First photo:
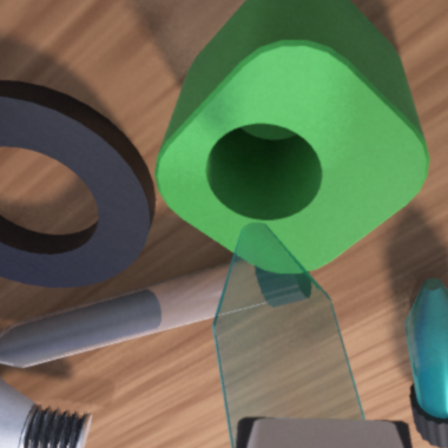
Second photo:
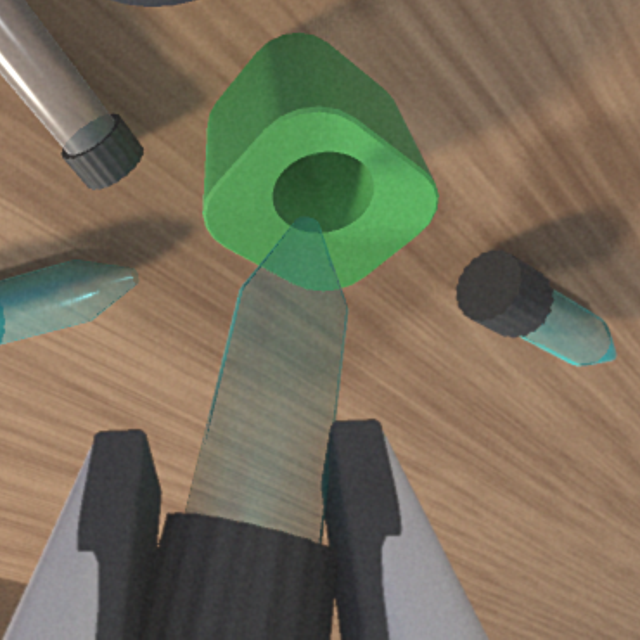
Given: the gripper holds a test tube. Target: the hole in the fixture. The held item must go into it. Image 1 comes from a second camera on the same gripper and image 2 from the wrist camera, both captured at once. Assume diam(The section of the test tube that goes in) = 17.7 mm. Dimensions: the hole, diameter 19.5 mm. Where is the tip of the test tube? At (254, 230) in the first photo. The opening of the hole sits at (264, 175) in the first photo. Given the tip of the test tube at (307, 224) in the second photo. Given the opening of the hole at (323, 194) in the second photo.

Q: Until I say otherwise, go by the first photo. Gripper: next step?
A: Swing the test tube's rear end 15° left and 14° to the near side, pivoting on its tip. Shift the test tube 1 mm right and 4 mm to the near side. Then push it straight in.
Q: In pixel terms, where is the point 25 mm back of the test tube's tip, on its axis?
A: (286, 375)
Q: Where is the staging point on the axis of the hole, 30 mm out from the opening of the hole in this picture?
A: (251, 305)
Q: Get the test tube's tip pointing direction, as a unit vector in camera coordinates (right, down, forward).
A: [-0.24, -0.81, 0.53]
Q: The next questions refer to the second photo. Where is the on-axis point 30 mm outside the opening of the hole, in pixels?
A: (350, 316)
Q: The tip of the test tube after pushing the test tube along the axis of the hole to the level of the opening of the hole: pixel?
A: (301, 191)
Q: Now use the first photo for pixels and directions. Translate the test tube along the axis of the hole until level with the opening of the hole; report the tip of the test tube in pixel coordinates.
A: (258, 195)
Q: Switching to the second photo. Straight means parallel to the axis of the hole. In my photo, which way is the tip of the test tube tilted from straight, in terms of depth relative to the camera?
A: Toward the camera
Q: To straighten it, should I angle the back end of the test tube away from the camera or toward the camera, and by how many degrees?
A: Toward the camera, 11 degrees
